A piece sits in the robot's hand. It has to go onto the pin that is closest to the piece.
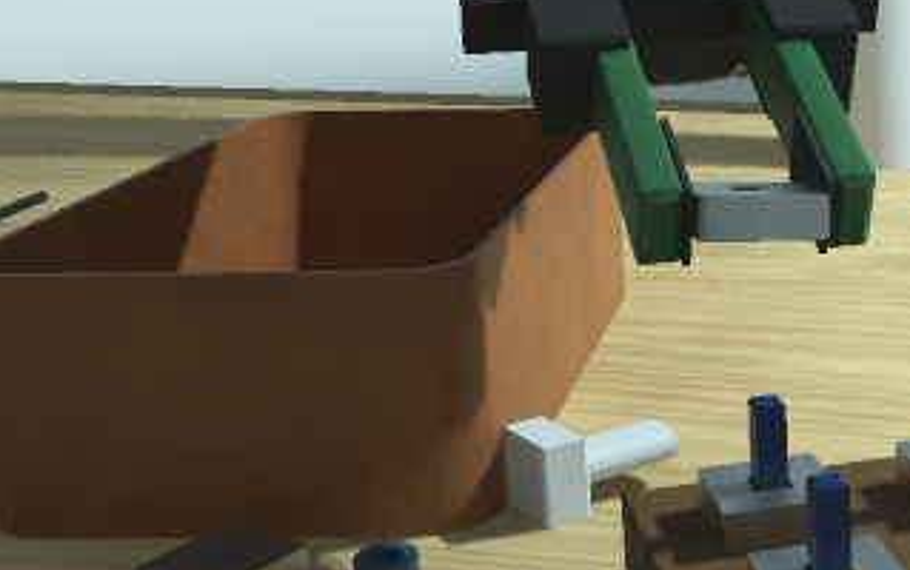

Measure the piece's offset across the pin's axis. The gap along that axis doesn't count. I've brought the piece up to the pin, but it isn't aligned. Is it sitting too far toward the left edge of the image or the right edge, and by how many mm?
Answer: The left edge, 2 mm
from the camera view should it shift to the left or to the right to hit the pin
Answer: to the right
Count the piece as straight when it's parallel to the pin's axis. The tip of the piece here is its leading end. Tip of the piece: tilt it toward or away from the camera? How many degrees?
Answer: Away, 7.1°
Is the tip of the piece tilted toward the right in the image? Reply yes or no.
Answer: no
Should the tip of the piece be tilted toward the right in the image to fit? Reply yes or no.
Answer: yes
